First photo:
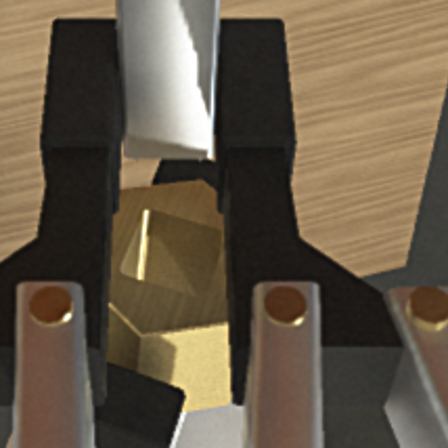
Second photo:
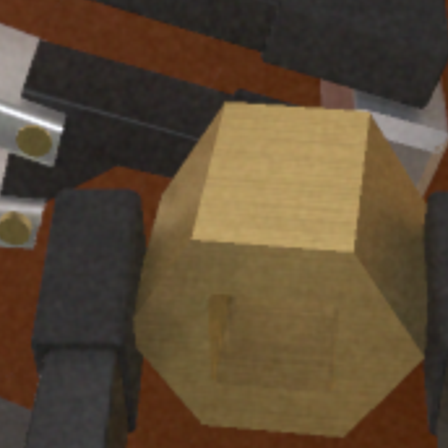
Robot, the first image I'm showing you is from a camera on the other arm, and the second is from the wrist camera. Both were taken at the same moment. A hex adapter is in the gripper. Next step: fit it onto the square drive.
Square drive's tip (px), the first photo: [168, 132]
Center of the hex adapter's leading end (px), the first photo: [174, 251]
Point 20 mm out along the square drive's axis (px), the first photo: [168, 211]
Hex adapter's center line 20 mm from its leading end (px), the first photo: [163, 328]
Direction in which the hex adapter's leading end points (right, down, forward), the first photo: [0.08, -0.71, -0.70]
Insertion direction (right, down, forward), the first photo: [0.00, -0.65, -0.76]
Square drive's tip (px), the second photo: [387, 171]
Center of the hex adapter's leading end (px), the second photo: [296, 202]
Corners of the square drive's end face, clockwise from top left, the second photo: [362, 125], [442, 148], [410, 213], [333, 193]
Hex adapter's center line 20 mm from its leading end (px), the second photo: [275, 324]
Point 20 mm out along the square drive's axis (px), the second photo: [396, 273]
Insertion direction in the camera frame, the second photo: [0.01, -0.67, 0.74]
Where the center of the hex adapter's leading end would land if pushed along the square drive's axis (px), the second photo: [296, 139]
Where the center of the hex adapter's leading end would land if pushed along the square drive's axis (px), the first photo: [174, 200]
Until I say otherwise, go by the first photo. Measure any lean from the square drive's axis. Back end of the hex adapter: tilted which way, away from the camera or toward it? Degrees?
Toward the camera, 5.1°
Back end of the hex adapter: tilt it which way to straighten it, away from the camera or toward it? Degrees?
Away from the camera, 5.1°
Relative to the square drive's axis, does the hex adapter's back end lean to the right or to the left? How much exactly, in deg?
Left, 4.7°
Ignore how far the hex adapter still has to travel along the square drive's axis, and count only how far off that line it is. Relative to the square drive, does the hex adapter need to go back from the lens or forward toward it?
Back from the lens, 12 mm.
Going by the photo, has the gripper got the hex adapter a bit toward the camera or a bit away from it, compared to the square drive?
A bit toward the camera, 12 mm.
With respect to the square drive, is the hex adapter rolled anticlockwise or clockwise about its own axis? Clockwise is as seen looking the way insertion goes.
Anticlockwise
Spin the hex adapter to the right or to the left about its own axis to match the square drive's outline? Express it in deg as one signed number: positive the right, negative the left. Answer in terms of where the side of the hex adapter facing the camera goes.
17.5
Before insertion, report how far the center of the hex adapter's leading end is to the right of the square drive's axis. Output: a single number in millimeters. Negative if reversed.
1
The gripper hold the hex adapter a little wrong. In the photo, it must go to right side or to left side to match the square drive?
Left side
